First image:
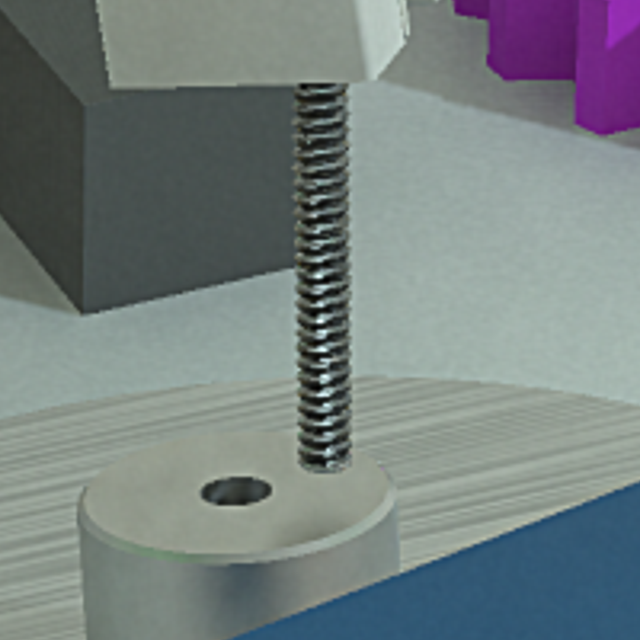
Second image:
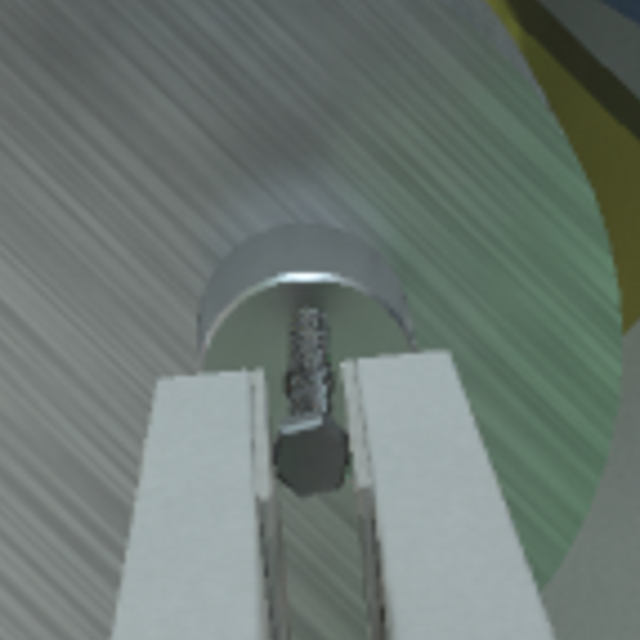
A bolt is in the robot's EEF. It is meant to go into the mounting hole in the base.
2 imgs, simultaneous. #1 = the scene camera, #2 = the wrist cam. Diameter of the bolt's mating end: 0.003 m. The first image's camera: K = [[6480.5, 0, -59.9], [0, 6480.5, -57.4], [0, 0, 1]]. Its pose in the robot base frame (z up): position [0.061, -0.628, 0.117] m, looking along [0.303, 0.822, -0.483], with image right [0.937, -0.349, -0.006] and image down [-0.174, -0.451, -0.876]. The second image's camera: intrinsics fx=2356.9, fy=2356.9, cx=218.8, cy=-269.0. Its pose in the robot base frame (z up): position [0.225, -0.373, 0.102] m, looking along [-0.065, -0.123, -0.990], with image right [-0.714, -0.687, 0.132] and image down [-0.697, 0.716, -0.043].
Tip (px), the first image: (324, 464)
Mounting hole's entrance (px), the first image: (235, 491)
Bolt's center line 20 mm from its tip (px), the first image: (321, 105)
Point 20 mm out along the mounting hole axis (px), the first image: (213, 137)
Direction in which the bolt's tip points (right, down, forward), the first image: [0.03, 0.95, 0.31]
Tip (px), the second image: (309, 326)
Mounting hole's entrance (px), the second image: (308, 383)
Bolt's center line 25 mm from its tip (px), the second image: (311, 449)
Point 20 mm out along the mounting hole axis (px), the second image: (319, 495)
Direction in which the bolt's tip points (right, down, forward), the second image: [0.03, -0.06, 1.00]
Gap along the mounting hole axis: 2 mm
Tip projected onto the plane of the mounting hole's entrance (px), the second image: (308, 316)
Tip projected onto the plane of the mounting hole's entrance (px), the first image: (327, 501)
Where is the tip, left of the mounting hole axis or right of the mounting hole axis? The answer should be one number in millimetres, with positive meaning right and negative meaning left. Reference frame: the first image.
5
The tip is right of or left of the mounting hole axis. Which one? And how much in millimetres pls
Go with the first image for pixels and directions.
Right, 5 mm
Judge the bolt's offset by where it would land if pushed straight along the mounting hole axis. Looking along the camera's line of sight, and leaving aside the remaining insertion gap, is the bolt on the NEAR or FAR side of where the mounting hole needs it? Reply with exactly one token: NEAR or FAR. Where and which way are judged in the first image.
NEAR
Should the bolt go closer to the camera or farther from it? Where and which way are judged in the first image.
Farther
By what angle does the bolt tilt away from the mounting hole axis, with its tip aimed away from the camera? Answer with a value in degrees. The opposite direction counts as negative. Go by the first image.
-1
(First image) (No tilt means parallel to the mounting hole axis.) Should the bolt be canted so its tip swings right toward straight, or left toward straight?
Right
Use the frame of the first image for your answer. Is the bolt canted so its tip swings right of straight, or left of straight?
Left
